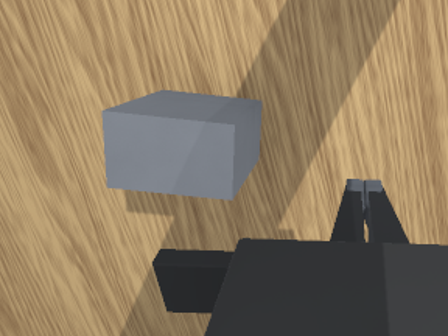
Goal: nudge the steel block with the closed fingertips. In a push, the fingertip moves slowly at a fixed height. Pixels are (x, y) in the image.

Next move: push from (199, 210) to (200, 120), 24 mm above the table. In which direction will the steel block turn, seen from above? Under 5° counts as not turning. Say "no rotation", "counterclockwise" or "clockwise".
no rotation
